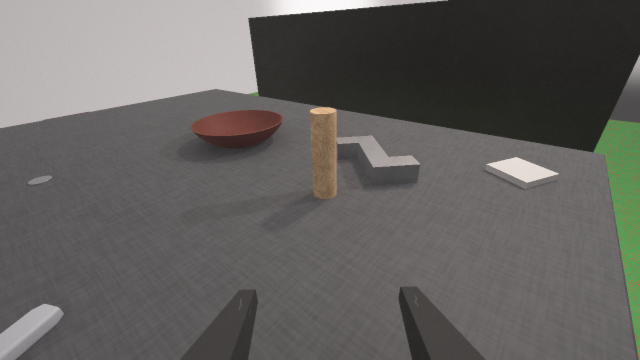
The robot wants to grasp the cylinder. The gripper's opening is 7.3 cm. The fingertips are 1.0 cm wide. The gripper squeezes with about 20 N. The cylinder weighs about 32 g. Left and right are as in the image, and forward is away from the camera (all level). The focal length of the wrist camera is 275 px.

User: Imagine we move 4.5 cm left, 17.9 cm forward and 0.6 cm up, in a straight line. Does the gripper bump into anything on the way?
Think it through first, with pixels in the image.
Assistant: Path of the gripper's tip: (327, 293) to (282, 151)
Height above the table: 4.8 cm to 5.4 cm
After 17.2 cm, a finger hits the cylinder at (324, 159).
Answer: Yes
